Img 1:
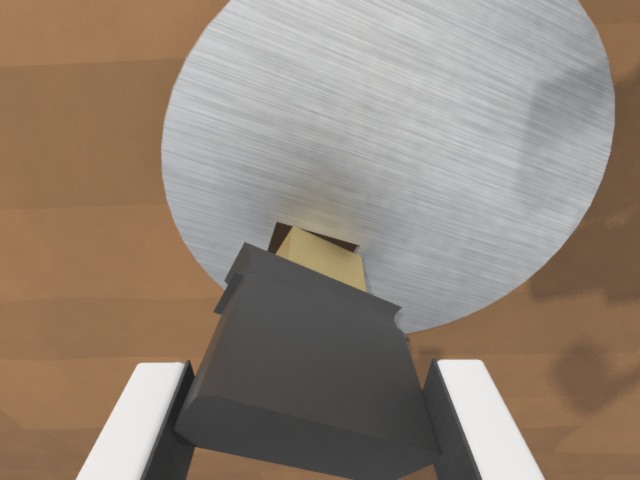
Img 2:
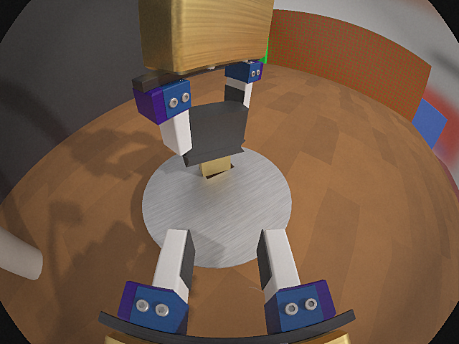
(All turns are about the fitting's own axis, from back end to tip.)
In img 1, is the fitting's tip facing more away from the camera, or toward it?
Away

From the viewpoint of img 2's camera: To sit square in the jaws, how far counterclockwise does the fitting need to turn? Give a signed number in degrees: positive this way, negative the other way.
28

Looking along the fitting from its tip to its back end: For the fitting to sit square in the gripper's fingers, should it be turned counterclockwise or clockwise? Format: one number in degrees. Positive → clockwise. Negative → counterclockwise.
28
